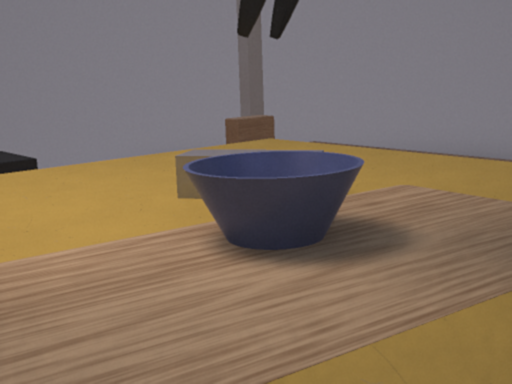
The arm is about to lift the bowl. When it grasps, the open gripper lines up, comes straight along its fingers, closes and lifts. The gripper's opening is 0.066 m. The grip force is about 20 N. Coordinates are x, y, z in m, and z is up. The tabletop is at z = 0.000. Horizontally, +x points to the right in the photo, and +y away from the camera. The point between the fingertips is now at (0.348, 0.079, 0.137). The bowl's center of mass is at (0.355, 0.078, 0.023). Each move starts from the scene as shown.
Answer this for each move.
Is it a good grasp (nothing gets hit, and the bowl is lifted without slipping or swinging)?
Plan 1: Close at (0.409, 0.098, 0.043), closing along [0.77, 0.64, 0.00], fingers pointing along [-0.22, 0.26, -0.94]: No.
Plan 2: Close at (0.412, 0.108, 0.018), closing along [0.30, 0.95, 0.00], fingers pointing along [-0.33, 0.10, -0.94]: No.
